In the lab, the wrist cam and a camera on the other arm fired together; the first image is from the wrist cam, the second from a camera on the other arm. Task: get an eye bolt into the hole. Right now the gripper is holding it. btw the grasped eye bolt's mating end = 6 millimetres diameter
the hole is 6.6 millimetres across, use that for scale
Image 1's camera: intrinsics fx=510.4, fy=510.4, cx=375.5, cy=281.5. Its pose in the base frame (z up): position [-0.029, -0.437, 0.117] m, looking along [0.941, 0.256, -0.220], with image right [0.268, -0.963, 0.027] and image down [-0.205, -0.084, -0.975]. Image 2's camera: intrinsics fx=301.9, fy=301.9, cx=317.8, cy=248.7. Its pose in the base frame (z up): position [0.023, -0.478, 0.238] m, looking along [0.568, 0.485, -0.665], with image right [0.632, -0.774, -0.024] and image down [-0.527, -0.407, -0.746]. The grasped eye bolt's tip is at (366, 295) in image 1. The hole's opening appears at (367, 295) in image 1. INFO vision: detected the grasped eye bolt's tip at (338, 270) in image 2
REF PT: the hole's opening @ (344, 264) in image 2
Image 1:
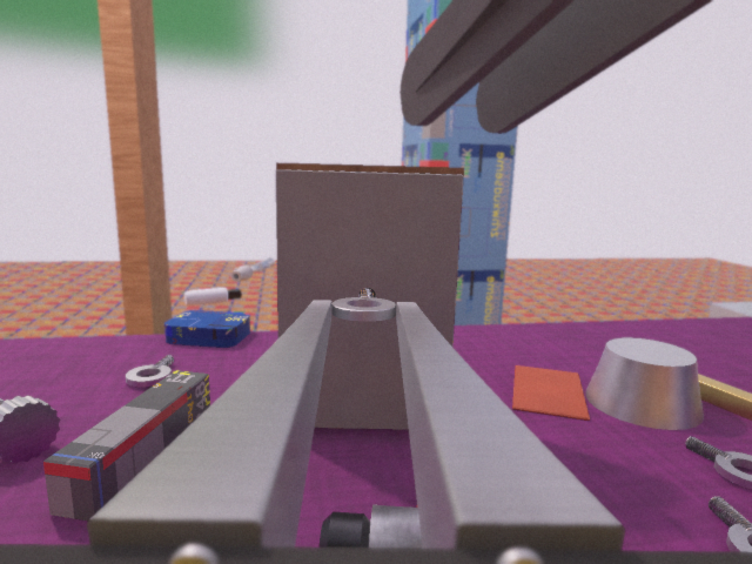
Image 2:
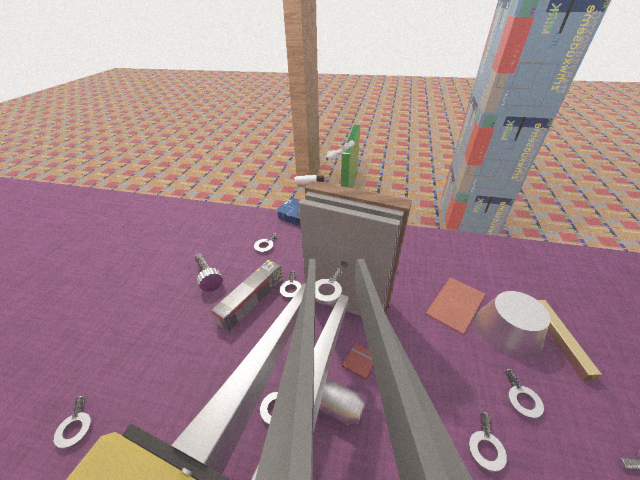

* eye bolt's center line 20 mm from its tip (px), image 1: (364, 306)
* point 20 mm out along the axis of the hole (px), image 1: (367, 308)
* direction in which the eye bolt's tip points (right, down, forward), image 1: [0.01, -0.17, 0.99]
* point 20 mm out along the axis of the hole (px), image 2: (335, 281)
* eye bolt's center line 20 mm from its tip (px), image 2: (328, 287)
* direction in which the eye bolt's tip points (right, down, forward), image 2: [0.42, -0.57, 0.71]
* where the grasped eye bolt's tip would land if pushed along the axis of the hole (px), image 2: (343, 261)
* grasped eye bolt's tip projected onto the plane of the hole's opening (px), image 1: (366, 288)

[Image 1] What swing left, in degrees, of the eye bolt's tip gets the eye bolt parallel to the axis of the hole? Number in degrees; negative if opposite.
+1

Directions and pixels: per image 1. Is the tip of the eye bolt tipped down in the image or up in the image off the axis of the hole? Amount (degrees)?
down, 3°

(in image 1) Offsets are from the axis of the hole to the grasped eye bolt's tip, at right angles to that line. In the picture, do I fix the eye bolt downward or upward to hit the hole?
Fix it downward in the picture.

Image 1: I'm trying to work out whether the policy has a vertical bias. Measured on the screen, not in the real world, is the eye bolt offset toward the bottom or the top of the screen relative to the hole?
Top
